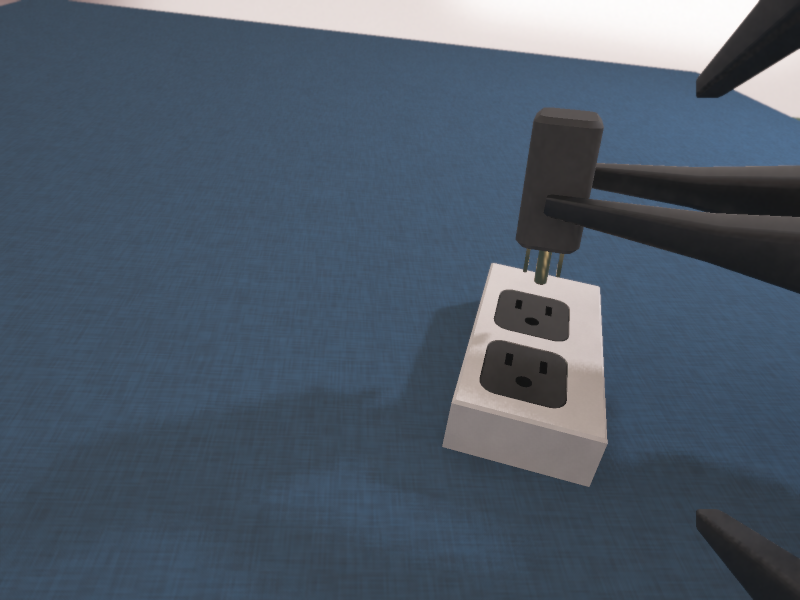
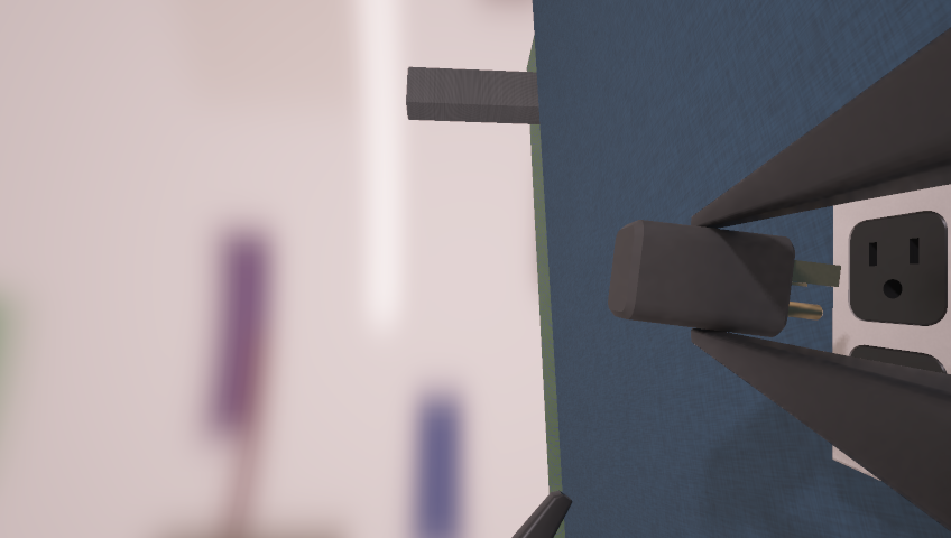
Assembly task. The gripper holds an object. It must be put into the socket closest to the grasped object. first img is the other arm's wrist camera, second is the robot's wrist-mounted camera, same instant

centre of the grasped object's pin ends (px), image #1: (540, 277)
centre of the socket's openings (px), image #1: (532, 314)
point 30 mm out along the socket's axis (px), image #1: (550, 250)
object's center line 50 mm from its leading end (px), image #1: (564, 145)
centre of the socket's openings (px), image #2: (892, 269)
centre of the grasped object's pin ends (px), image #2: (820, 293)
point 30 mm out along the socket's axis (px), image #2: (797, 267)
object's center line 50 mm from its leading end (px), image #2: (655, 273)
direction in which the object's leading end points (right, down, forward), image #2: [0.99, 0.12, -0.03]
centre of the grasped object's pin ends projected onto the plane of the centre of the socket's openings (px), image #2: (888, 294)
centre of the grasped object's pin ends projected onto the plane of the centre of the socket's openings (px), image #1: (528, 322)

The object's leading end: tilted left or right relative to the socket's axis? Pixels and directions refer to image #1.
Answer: right

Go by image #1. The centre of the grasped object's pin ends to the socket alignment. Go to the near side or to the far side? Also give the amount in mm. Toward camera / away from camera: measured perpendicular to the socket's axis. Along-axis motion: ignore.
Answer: far side, 8 mm

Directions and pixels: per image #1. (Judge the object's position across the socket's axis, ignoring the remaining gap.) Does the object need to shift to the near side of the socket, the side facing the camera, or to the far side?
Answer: far

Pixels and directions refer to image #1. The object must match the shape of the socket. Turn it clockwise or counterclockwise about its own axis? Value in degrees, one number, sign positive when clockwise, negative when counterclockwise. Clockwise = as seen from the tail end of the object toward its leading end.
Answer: -1

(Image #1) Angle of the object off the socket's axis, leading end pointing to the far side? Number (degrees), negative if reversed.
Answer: -6

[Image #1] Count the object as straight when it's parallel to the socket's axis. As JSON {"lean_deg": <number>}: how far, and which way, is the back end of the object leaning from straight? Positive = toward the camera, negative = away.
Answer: {"lean_deg": -6}
